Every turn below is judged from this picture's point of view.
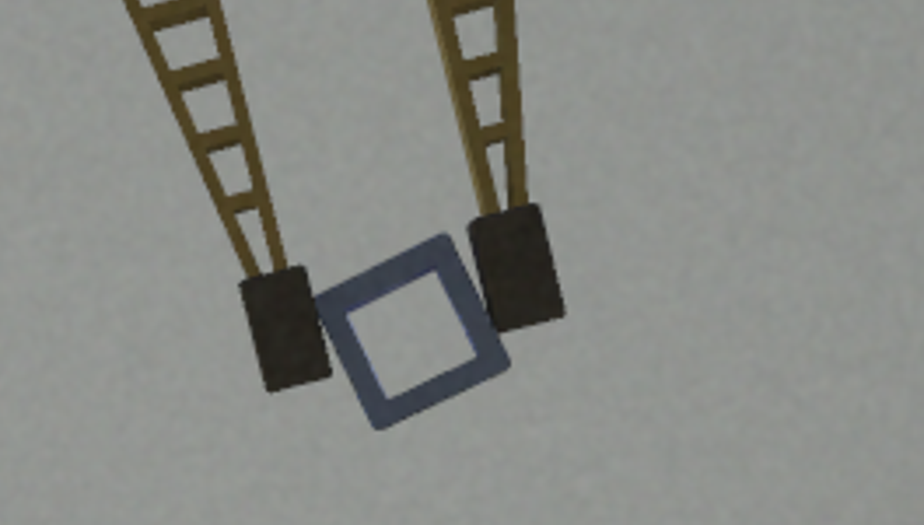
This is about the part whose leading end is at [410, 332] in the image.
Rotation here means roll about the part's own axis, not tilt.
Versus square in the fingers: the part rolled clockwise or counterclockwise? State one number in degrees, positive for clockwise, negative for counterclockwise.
-11
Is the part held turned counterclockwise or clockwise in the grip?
counterclockwise
